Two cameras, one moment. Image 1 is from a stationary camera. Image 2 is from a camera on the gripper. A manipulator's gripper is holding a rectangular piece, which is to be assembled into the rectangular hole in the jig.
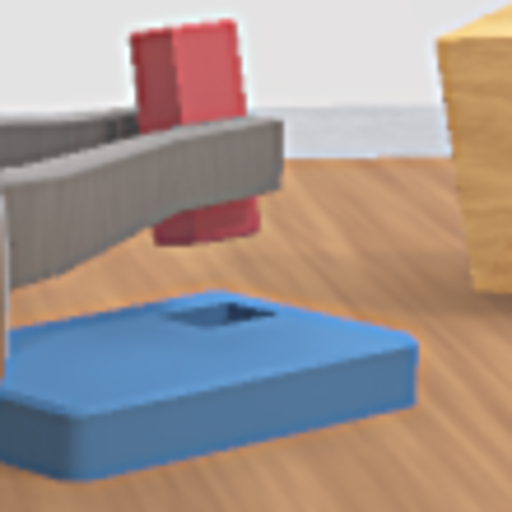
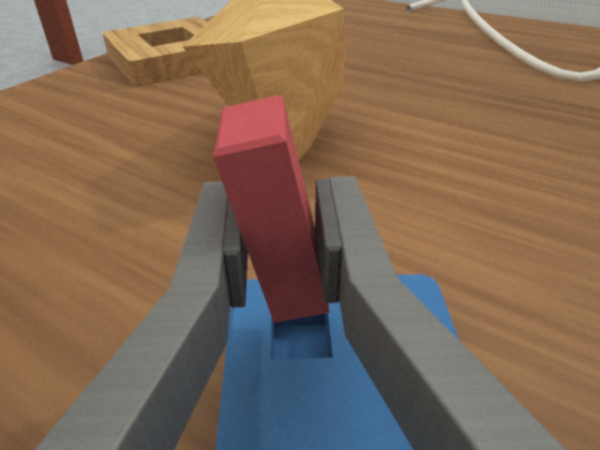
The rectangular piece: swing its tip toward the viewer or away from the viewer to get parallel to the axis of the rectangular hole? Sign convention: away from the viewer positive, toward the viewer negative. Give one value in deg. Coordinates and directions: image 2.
0

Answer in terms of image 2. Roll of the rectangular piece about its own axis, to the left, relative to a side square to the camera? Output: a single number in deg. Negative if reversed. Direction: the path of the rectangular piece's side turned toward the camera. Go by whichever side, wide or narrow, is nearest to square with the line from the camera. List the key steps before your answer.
Across its tip, its midline runs from (278, 294) to (322, 286)
Square to the camera, that would run from (278, 296) to (321, 283)
So it's rolled about 9° to the left
Final answer: 9

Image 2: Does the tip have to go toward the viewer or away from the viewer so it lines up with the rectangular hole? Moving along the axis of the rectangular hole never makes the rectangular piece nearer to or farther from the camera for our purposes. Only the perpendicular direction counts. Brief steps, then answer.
Image 2: tip at (300, 290), rectangular hole at (300, 324)
Image 1: tip at (207, 241), rectangular hole at (217, 315)
Let g be the gap along the axis, d the offset away from image 2's camera, and s the offset to the right in image 2
s ≈ 0.1 mm
In image 2 it looks 6.4 mm out along the axis: 0.65 g + 0.76 d = 6.4
In image 1 it looks 12.1 mm out along the axis: 0.98 g + 0.15 d - 0.16 s = 12.1
Solving: g = 12.7 mm, d = -2.5 mm
Final answer: Away

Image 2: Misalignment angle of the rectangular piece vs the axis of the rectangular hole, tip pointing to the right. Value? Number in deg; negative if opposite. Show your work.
Tip at (300, 290)
30 mm back along its center line: (259, 153)
If it were straight, that would be at (298, 149)
The difference has a component of 38.9 px to the left
At about 6.6 px/mm, that's 38.9 / 6.6 = 5.9 mm
Its upper end leans asin(5.9 / 30) = 11° that way, so its tip points to the right
Final answer: 11
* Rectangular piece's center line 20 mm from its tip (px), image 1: (193, 120)
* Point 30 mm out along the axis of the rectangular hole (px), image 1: (221, 135)
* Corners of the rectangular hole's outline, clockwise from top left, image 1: (154, 316), (228, 301), (281, 313), (206, 328)
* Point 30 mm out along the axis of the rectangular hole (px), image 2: (298, 208)
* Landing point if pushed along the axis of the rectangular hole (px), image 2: (300, 334)
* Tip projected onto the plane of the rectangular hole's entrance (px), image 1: (206, 317)

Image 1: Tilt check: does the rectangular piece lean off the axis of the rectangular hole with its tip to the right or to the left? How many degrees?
8° right

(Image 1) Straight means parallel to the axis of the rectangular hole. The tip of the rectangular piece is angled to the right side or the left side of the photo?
It is angled to the right side.

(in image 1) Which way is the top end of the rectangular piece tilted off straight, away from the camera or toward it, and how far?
Away from the camera, 8 degrees
